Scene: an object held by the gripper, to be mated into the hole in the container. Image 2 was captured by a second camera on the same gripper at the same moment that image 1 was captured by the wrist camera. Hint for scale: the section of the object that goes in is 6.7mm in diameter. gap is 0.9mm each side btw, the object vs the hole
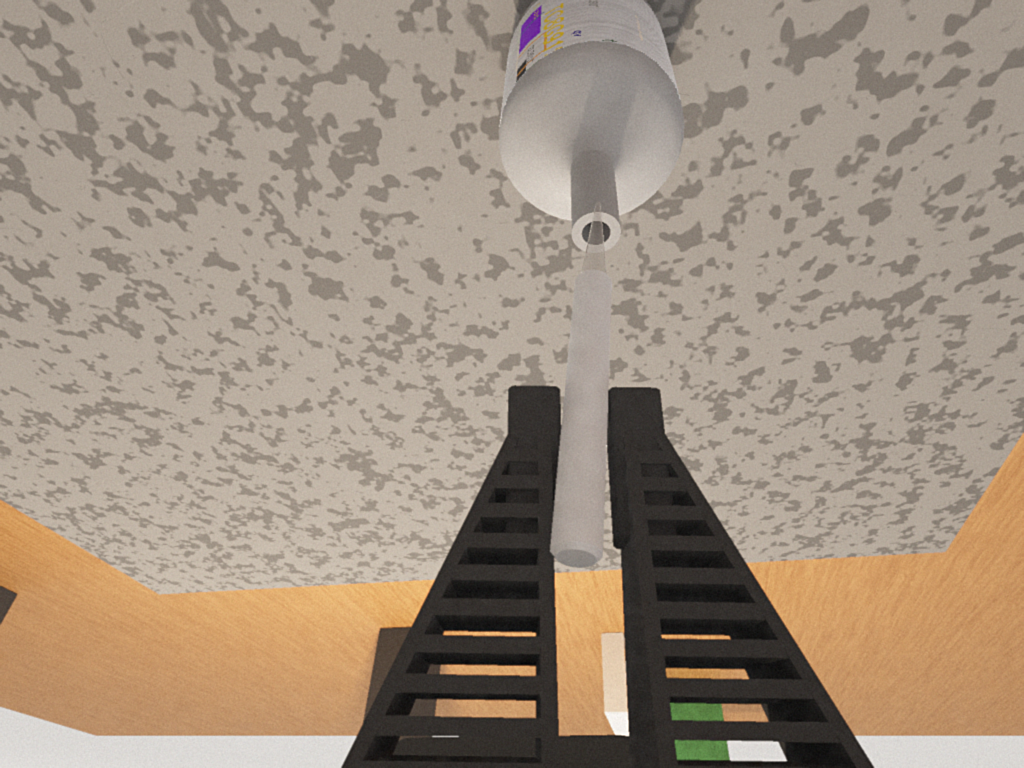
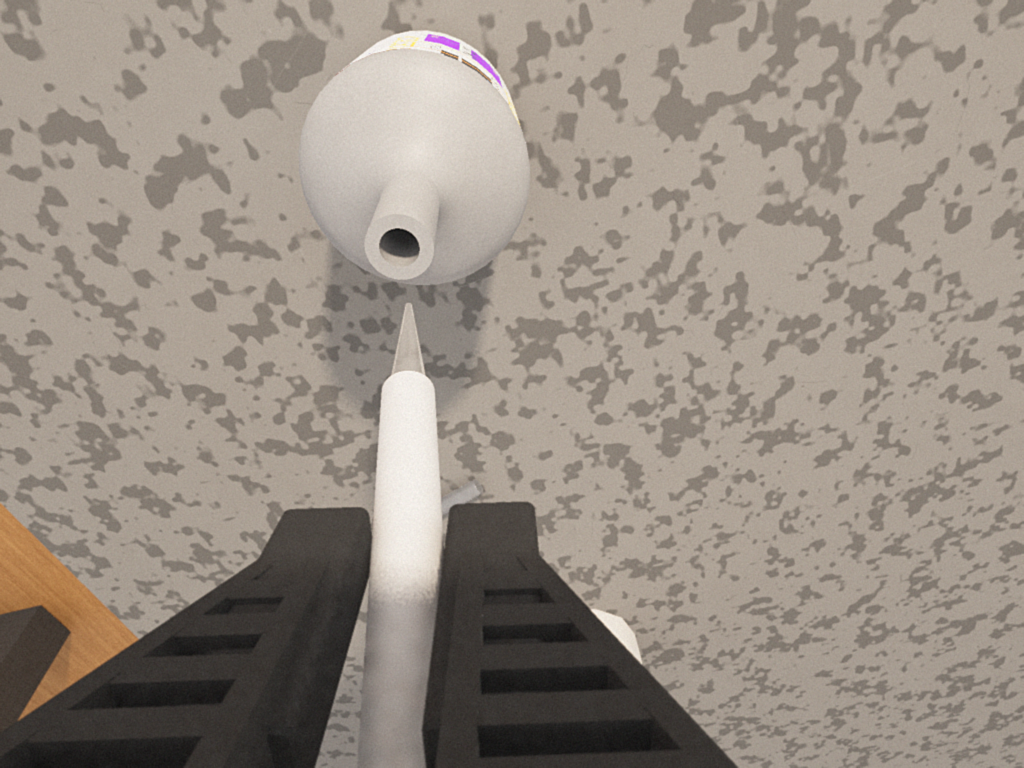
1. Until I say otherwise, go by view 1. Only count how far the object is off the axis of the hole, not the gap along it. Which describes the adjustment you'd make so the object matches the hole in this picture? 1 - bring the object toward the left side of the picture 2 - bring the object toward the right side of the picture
1

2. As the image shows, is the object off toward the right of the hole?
Yes

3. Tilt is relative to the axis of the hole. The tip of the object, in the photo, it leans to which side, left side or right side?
right

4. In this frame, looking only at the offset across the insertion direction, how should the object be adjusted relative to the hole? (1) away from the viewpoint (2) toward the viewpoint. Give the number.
1

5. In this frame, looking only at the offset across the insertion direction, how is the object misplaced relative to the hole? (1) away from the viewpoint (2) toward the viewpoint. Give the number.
2
